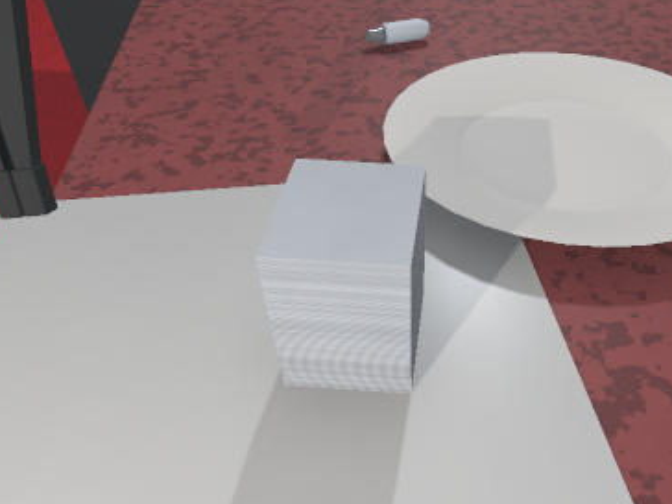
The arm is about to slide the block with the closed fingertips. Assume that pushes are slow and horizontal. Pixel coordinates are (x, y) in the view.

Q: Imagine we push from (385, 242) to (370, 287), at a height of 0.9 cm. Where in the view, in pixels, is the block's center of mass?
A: (353, 277)

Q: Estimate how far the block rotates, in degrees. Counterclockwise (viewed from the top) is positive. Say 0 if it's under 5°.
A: 0
